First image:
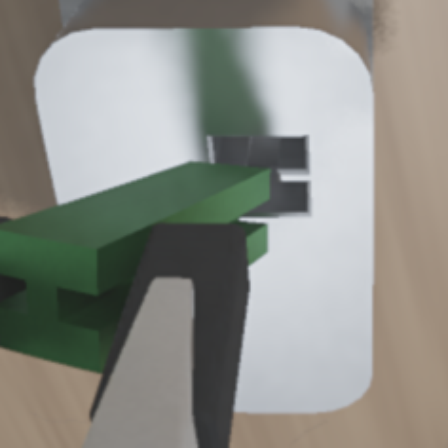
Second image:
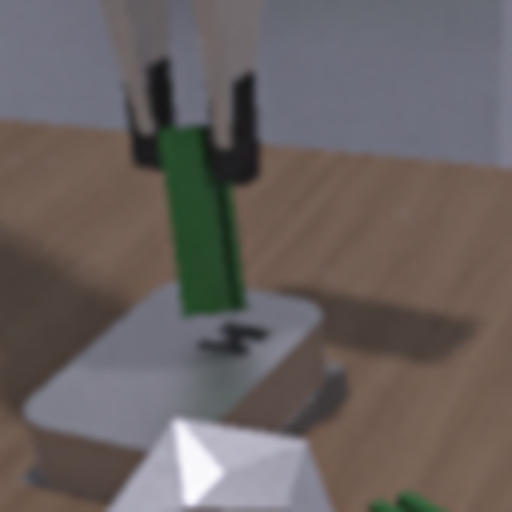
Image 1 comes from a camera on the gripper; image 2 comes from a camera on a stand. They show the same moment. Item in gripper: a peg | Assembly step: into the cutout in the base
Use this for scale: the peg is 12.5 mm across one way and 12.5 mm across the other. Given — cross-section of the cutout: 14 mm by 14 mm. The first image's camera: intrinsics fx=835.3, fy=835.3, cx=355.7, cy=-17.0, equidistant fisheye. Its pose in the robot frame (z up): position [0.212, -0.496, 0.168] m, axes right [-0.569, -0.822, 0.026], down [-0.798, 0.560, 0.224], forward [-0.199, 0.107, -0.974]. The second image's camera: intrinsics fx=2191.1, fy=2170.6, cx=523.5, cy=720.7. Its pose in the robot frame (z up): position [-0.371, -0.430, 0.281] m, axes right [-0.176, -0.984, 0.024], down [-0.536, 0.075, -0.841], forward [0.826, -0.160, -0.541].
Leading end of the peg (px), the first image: (228, 206)
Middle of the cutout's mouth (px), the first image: (260, 178)
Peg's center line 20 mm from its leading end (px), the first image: (168, 237)
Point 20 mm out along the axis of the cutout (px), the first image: (250, 261)
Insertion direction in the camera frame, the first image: [-0.03, -0.35, 0.93]
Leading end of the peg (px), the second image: (215, 314)
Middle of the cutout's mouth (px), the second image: (234, 338)
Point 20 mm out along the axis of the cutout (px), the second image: (224, 270)
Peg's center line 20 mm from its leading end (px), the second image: (205, 237)
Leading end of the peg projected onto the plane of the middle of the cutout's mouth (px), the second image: (218, 336)
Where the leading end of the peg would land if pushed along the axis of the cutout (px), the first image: (233, 181)
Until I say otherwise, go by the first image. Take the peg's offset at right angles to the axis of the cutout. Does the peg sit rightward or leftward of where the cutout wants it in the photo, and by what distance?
Leftward, 4.1 mm
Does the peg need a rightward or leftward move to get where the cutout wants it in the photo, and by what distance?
Rightward, 4.1 mm
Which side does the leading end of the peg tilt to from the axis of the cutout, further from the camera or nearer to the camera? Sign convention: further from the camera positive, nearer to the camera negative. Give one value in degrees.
21
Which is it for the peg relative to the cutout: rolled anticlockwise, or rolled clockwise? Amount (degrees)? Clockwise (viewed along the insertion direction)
0 degrees
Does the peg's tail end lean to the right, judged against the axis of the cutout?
No
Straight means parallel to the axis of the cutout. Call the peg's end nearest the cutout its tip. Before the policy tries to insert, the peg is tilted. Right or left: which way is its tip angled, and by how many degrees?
Right, 19 degrees
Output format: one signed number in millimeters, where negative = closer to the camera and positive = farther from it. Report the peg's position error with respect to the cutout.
1.4
